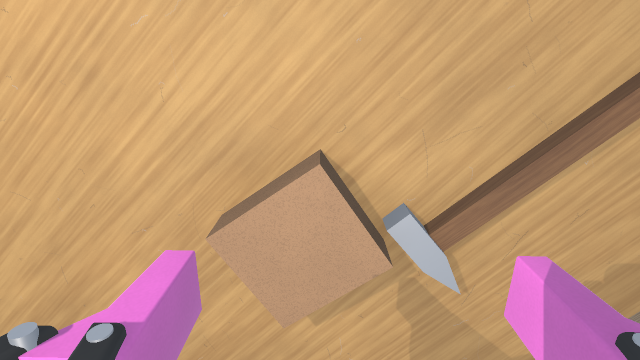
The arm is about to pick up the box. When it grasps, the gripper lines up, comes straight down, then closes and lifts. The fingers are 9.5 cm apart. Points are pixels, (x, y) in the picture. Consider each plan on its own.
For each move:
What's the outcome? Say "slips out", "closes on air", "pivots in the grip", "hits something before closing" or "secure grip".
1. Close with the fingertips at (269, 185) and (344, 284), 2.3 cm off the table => secure grip
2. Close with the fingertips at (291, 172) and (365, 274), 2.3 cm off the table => secure grip
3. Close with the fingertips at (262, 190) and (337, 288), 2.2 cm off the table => secure grip
